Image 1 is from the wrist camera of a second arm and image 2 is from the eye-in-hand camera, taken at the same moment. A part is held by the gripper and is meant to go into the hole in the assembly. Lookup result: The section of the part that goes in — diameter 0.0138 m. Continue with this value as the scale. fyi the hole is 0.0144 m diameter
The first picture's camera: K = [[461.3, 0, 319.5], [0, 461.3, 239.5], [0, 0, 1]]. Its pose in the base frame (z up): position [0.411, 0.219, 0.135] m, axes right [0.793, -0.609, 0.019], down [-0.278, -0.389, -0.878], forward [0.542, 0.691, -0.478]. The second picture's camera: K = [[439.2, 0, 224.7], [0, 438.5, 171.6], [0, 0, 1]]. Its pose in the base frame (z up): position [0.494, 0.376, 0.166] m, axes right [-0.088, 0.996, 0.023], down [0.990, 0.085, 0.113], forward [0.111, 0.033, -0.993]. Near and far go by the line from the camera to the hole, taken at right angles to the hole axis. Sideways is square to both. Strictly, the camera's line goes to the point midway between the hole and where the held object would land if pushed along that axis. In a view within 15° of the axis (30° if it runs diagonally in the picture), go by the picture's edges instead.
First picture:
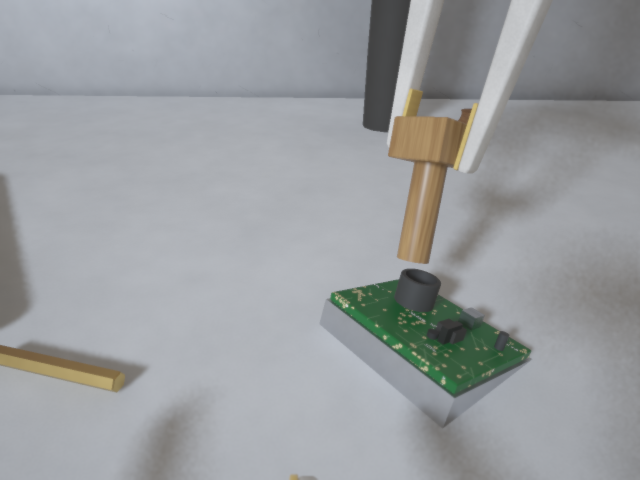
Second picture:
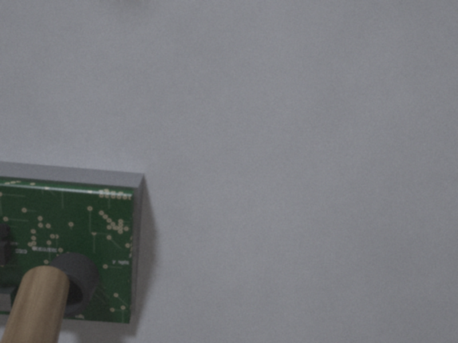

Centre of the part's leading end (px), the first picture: (412, 259)
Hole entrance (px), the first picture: (421, 277)
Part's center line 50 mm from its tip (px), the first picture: (435, 142)
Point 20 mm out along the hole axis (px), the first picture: (433, 236)
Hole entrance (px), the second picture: (61, 295)
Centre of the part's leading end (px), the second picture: (45, 284)
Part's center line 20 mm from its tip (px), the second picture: (32, 333)
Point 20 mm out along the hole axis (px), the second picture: (38, 335)
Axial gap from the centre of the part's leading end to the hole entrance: 10.3 mm
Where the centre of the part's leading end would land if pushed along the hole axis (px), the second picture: (57, 266)
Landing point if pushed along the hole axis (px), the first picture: (406, 281)
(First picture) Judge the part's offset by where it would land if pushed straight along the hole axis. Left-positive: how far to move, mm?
-5.6 mm
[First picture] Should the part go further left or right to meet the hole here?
right
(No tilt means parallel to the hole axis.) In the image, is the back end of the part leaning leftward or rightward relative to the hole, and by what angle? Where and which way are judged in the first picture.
Leftward, 5.5°
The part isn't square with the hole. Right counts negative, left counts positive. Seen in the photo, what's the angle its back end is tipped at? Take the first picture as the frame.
5.5°
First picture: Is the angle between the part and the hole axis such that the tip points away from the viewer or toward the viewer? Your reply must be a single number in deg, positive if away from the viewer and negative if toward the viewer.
-11.0
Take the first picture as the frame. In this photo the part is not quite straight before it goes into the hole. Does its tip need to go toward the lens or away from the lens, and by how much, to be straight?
Away from the lens, 11.0°
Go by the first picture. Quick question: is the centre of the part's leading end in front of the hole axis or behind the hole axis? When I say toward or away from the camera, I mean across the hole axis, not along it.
In front
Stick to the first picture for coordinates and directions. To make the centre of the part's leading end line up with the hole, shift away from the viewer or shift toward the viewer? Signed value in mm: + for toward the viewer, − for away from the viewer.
-9.9
